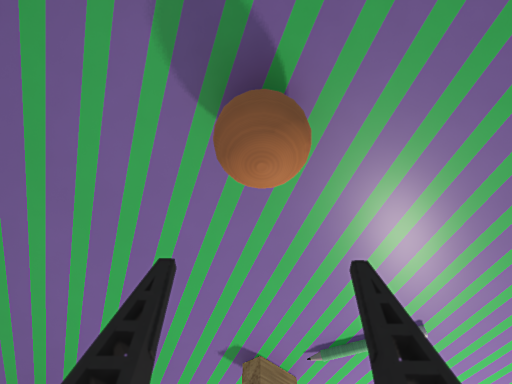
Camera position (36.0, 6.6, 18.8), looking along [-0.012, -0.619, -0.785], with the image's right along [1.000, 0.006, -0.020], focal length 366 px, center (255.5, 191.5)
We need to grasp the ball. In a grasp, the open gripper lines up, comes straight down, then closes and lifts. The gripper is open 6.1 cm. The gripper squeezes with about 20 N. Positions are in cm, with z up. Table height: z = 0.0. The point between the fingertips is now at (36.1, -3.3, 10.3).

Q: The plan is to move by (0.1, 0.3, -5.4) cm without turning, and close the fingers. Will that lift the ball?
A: No.
